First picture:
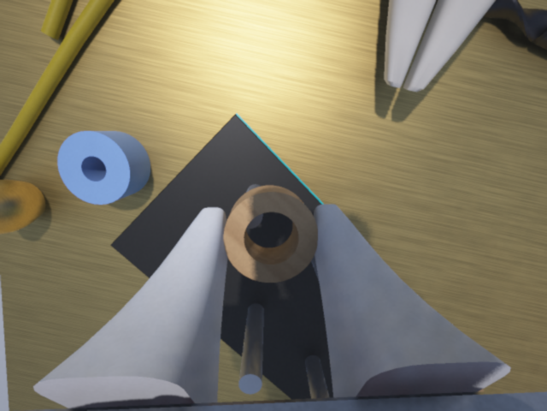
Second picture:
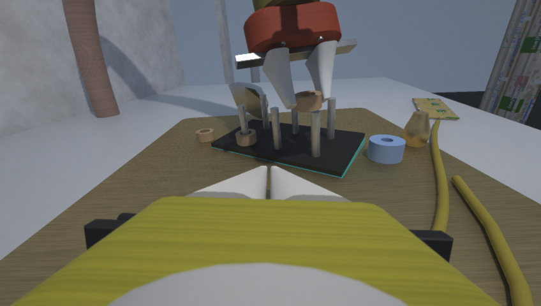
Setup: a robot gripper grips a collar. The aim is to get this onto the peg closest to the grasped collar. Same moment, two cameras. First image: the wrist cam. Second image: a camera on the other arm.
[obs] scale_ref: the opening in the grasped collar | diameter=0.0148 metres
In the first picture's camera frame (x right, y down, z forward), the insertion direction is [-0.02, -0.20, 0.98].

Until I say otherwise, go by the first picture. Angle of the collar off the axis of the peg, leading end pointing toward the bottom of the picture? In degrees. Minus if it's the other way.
-0.2
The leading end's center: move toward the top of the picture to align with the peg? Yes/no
yes
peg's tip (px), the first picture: (249, 215)
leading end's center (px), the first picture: (269, 225)
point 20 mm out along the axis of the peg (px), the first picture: (243, 234)
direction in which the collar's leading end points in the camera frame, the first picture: [-0.06, -0.20, 0.98]
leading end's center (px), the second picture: (308, 107)
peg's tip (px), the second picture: (315, 111)
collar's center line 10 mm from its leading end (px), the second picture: (307, 97)
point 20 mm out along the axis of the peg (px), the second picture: (315, 90)
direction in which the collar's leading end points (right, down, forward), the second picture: [0.15, 0.86, 0.49]
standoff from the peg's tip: 4.3 mm
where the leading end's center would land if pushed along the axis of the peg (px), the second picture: (308, 112)
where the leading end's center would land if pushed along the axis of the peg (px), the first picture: (269, 222)
